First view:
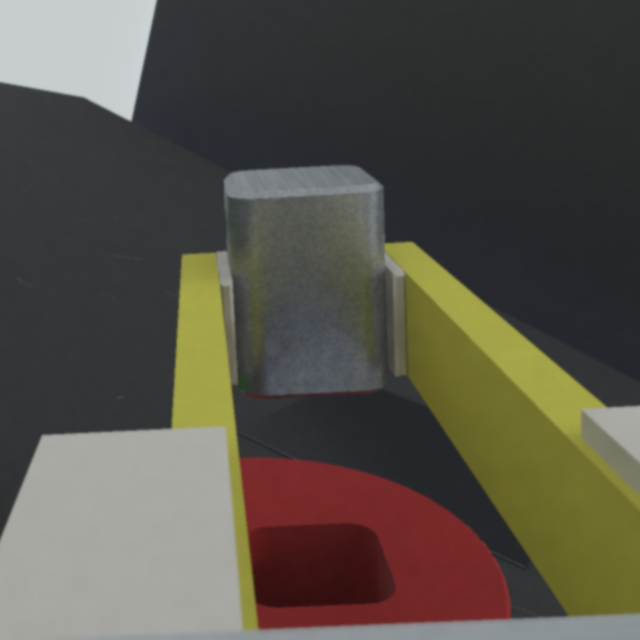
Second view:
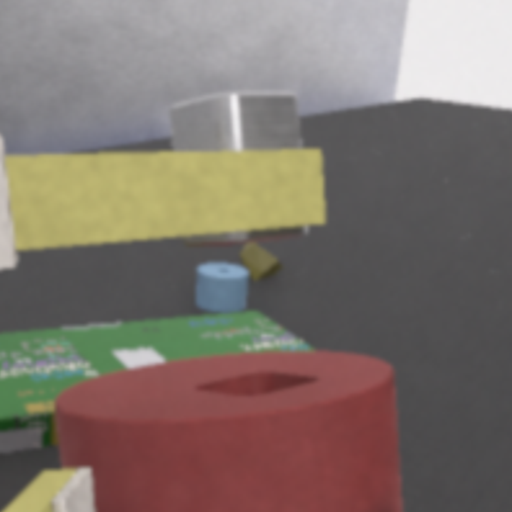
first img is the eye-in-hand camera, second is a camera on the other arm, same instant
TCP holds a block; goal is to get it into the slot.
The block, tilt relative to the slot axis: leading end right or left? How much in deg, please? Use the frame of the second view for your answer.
0.0°
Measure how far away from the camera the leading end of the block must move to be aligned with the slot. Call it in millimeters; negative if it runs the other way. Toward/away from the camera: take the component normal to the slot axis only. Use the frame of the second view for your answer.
-0.2
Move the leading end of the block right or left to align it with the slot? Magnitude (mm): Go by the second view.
left, 0.2 mm
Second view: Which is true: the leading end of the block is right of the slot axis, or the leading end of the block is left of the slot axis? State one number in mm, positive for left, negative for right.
-0.2
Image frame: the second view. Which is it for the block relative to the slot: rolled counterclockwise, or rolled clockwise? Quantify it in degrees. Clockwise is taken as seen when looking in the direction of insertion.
0.0°
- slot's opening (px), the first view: (314, 562)
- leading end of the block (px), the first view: (306, 371)
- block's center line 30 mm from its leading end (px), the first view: (299, 197)
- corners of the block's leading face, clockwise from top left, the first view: (237, 352), (360, 345), (386, 392), (244, 399)
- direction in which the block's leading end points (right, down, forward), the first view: [0.06, 0.99, 0.15]
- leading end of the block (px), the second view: (244, 241)
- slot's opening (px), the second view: (256, 383)
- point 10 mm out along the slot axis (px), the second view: (252, 343)
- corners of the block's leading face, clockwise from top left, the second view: (180, 247), (251, 238), (310, 236), (237, 244)
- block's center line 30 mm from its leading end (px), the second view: (233, 114)
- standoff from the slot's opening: 35.1 mm
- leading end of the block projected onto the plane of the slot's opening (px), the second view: (257, 383)
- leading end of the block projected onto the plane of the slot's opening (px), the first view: (314, 561)
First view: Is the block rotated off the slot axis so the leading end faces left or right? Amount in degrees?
0.0°
